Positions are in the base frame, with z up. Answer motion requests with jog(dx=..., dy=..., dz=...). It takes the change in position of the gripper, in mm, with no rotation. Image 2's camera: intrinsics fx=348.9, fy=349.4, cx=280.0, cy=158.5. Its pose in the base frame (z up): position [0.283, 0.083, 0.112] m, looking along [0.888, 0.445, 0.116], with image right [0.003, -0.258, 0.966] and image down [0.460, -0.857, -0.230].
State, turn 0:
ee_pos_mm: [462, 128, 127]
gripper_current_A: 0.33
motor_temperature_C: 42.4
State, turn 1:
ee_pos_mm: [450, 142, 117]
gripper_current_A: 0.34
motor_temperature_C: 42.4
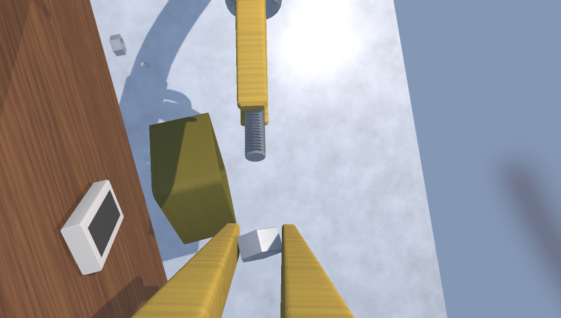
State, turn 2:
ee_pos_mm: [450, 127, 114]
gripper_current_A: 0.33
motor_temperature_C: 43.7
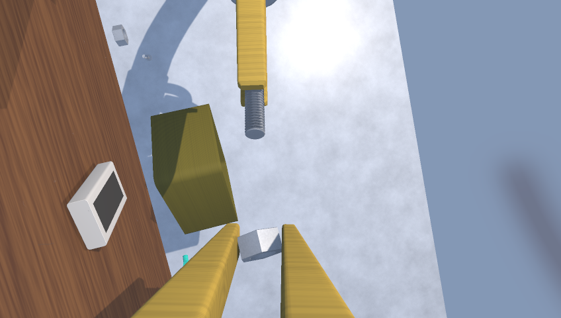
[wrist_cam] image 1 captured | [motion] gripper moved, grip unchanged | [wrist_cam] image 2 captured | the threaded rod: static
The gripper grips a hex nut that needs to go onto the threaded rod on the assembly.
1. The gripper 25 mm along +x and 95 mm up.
jog(dx=25, dy=0, dz=95)
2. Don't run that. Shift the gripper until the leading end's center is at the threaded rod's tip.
jog(dx=9, dy=60, dz=12)
